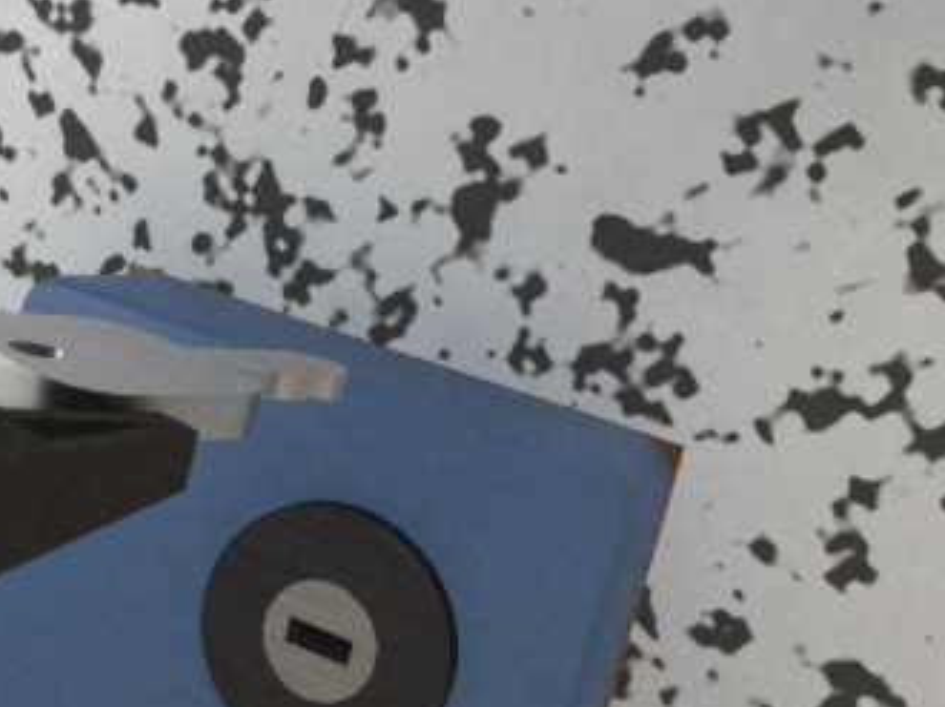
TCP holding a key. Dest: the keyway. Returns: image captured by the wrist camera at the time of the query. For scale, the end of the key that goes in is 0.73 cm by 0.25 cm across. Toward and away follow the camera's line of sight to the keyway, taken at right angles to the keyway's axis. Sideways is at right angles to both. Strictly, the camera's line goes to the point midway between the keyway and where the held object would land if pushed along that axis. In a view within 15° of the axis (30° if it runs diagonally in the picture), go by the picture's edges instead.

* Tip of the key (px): (334, 375)
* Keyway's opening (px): (318, 641)
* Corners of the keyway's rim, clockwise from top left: (290, 615), (354, 642), (347, 667), (284, 640)
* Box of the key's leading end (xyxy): [322, 359, 346, 392]
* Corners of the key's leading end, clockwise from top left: (329, 359), (346, 366), (339, 392), (322, 384)
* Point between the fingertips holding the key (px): (62, 394)
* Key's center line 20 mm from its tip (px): (179, 374)
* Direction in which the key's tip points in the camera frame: [0.58, 0.02, 0.81]
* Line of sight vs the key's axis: 38°
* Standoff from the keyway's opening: 12.8 mm
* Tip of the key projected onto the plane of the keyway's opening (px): (386, 365)

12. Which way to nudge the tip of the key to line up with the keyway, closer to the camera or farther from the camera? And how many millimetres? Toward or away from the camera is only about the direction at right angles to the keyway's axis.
20.1 mm farther

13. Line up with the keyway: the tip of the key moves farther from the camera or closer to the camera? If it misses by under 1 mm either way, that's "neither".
Farther

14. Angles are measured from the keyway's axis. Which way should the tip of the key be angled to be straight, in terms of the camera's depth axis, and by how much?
Away from the camera, 11°
